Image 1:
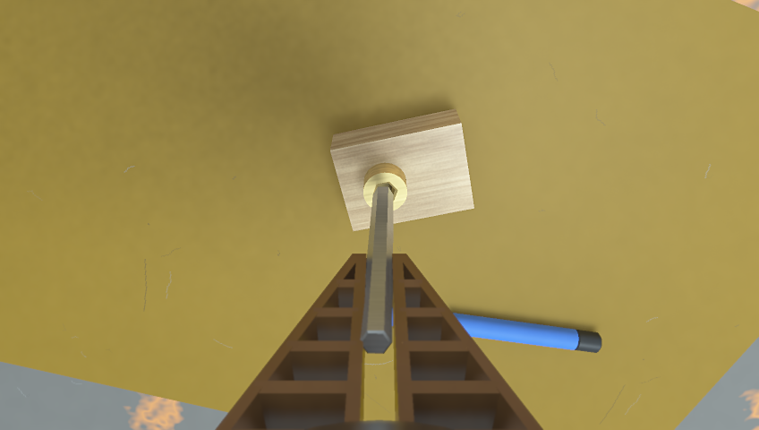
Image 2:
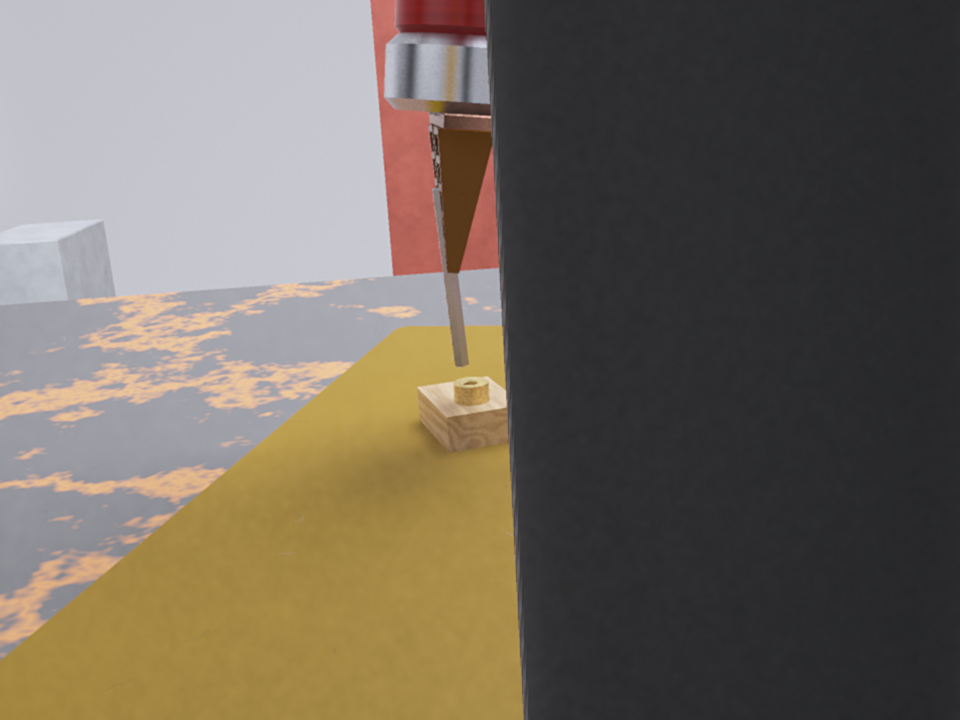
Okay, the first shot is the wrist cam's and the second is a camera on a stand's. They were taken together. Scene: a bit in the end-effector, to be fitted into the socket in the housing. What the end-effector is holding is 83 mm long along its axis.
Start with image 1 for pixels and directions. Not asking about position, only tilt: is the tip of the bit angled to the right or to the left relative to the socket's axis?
right

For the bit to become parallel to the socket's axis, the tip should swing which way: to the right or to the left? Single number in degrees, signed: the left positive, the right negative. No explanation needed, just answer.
2

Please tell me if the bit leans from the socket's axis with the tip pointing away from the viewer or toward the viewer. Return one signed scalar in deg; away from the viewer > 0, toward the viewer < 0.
3

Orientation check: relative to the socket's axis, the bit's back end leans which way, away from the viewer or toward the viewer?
toward

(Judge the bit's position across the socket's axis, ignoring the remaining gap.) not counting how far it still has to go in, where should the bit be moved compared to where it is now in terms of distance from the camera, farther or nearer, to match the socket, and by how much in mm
farther, 3.8 mm

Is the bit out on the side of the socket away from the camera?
No

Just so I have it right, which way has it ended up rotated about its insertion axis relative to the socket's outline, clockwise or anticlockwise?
Clockwise

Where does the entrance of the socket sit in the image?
(385, 192)

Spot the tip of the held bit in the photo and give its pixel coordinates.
(383, 194)

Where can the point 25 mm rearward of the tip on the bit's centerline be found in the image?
(381, 225)

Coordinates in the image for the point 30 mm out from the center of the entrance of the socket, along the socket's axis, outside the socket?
(386, 233)

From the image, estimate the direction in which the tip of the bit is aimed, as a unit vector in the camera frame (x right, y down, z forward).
[0.03, -0.44, 0.90]

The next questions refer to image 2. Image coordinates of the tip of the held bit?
(462, 365)

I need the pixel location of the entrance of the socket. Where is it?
(470, 382)

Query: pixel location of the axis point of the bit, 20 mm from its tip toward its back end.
(456, 324)

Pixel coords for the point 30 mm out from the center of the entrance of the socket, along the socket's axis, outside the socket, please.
(467, 319)

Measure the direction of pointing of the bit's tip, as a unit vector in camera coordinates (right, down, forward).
[0.11, 0.95, 0.30]

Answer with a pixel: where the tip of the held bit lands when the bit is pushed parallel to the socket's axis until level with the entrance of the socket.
(463, 383)

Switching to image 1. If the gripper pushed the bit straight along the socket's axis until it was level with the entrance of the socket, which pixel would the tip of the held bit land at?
(383, 183)
